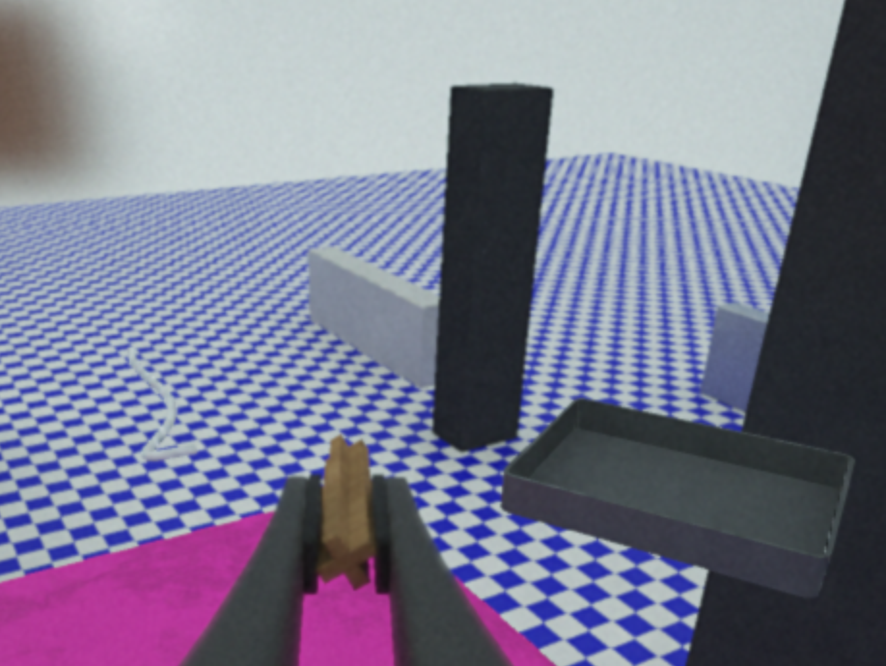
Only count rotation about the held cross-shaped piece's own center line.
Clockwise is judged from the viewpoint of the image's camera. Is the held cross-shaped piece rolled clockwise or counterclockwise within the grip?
Counterclockwise
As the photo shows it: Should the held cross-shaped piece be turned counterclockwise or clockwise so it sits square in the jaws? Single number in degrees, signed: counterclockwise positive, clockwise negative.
-31
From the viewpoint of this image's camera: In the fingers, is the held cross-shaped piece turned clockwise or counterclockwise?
Counterclockwise
